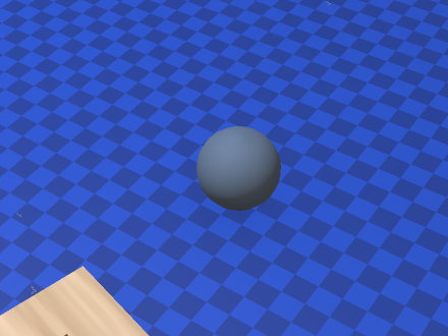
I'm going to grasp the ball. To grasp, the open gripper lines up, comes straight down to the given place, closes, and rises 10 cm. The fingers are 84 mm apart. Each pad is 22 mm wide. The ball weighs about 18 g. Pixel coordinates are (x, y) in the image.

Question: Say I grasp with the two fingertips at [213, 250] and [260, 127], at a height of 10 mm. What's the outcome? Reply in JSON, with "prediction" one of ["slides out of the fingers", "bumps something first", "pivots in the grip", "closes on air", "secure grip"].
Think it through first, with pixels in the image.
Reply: Way in: clear.
The fingers overlap it by 28 mm from their tips.
Width at the pads: 38 mm
Once gripped, the pads press on it head-on.
Weight: about 18 g
Center of mass: [238, 168], 1 mm horizontally from the middle of where it's gripped
The pads can hold that.
Answer: {"prediction": "secure grip"}
